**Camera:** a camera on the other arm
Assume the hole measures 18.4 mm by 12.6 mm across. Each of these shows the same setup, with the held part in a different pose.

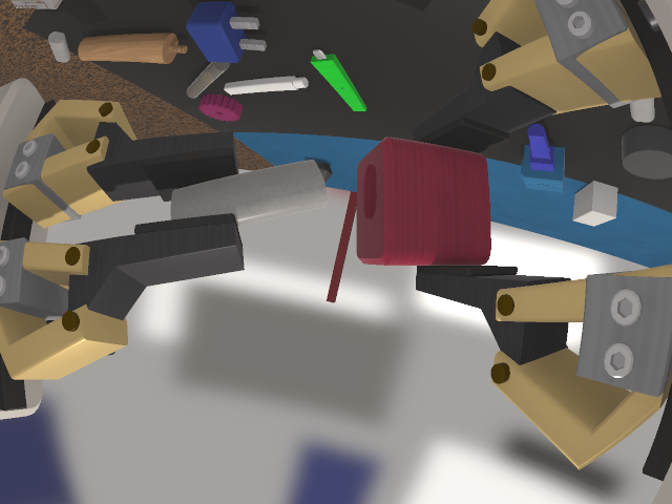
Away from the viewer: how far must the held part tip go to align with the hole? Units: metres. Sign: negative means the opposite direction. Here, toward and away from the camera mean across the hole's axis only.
0.006
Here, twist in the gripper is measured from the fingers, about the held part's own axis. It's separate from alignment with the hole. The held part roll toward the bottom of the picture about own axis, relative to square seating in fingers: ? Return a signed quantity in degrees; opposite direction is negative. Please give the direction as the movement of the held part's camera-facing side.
-21
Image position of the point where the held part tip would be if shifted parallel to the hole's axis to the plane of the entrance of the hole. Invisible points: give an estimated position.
[376, 186]
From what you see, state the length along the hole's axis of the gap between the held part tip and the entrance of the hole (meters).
0.017

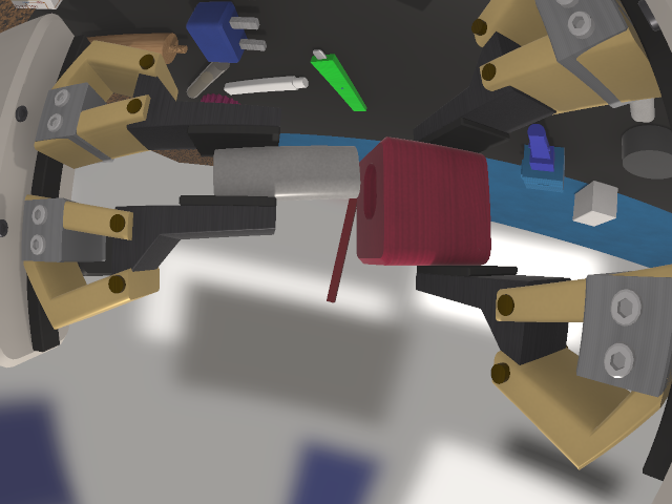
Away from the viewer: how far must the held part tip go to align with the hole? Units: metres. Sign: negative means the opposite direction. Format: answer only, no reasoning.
0.002
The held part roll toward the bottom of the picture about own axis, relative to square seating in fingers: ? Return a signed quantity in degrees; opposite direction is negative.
0
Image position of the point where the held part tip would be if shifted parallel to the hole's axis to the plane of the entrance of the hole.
[373, 173]
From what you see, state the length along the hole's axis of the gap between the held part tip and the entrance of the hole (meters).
0.006

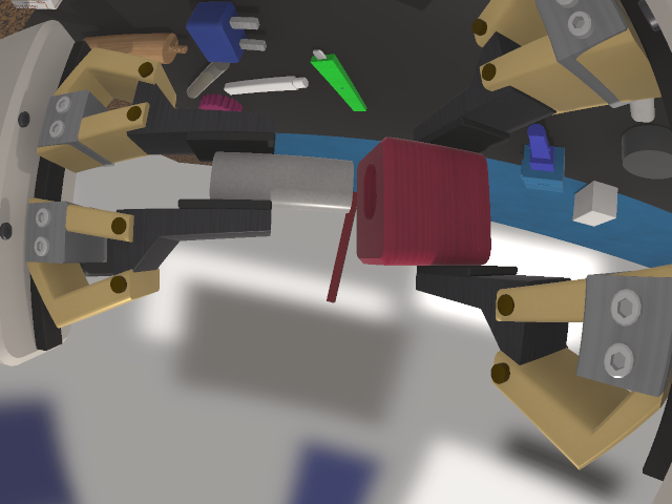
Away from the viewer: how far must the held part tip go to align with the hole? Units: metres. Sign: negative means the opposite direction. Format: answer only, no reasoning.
0.001
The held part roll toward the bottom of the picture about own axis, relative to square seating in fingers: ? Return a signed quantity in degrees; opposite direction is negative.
2
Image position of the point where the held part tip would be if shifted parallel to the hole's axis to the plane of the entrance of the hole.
[371, 188]
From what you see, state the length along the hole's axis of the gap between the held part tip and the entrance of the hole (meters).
0.007
